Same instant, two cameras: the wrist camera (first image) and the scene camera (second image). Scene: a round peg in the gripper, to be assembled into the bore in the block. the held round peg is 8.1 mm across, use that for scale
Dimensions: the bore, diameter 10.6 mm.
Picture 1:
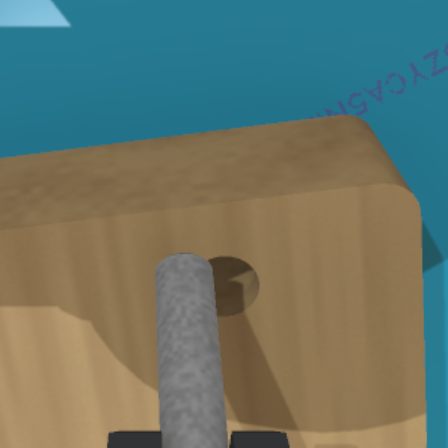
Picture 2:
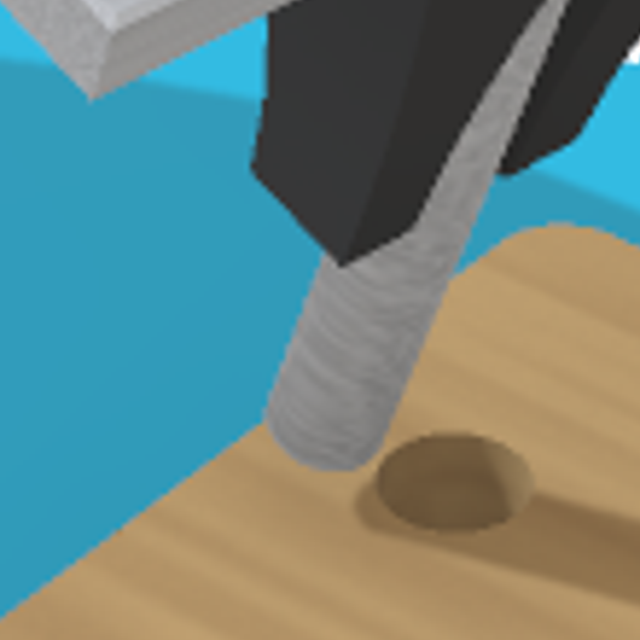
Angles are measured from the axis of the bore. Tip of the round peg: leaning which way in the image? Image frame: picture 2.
Left
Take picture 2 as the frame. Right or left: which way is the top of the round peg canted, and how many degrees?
Right, 14 degrees
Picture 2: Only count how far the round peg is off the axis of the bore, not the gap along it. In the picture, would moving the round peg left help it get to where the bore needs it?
No
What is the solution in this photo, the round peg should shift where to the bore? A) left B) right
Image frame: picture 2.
B
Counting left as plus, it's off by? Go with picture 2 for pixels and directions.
8.9 mm
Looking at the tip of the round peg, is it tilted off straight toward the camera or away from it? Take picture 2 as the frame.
Away
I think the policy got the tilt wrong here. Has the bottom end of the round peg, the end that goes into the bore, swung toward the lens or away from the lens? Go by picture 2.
away
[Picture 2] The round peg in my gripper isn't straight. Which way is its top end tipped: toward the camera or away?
Toward the camera.
